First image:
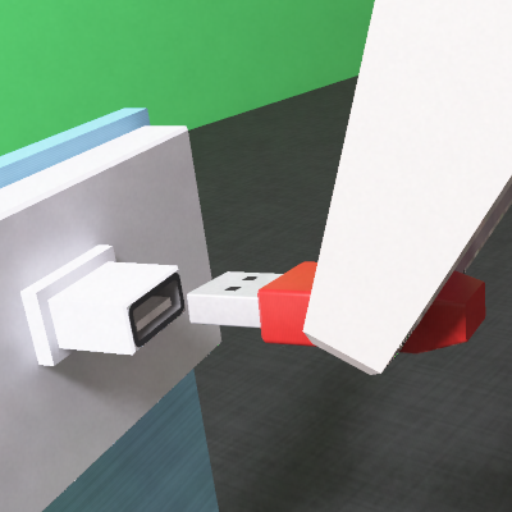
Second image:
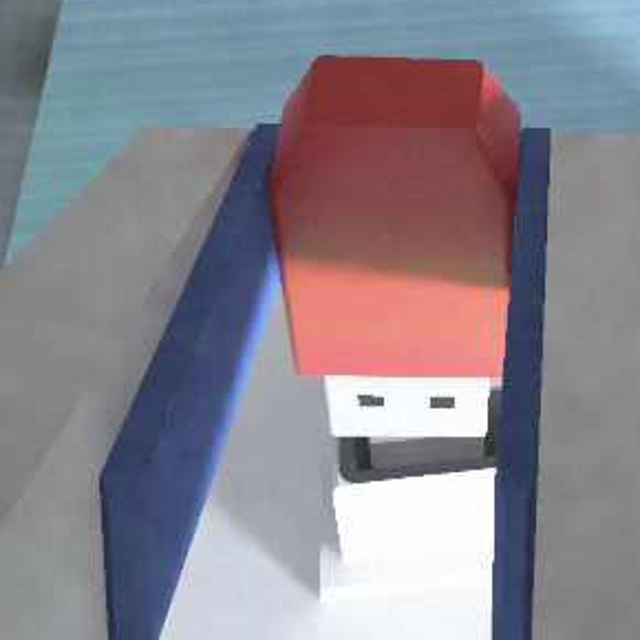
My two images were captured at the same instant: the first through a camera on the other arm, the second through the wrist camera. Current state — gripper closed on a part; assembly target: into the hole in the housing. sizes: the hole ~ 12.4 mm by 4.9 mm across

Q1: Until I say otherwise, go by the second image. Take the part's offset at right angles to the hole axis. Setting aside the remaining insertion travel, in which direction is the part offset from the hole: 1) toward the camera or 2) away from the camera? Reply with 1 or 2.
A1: 1
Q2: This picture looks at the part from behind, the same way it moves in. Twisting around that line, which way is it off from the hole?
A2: Clockwise.
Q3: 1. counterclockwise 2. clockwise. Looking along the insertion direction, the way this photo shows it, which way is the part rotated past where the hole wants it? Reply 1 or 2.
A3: 2
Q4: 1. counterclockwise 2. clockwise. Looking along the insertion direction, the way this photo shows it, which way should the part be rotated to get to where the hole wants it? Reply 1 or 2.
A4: 1
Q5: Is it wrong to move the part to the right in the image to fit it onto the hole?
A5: No
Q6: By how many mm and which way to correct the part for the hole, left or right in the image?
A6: 1.1 mm right
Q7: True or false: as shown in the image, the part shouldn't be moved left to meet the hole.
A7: True
